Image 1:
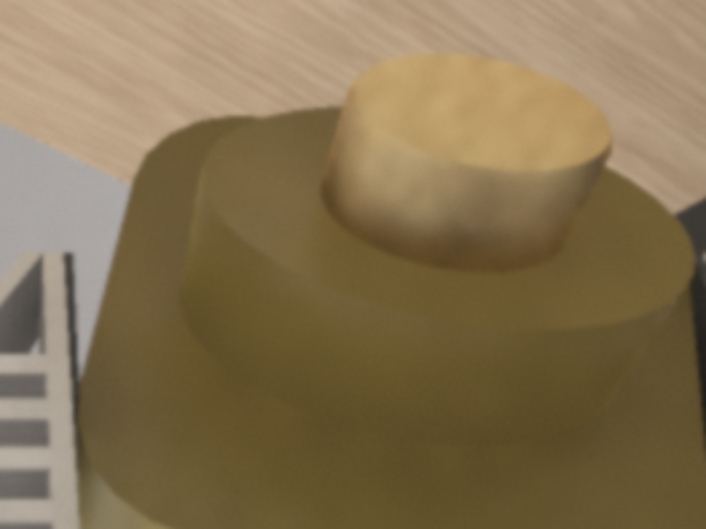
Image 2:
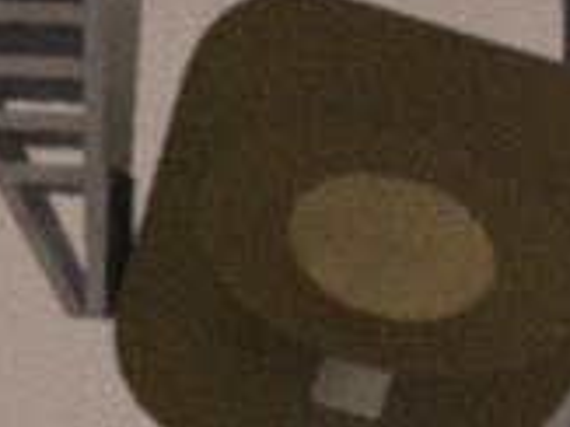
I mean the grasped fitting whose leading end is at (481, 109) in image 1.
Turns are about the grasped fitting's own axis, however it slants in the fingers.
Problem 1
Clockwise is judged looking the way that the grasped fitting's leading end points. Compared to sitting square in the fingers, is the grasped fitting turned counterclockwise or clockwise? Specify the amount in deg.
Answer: 14 degrees counterclockwise
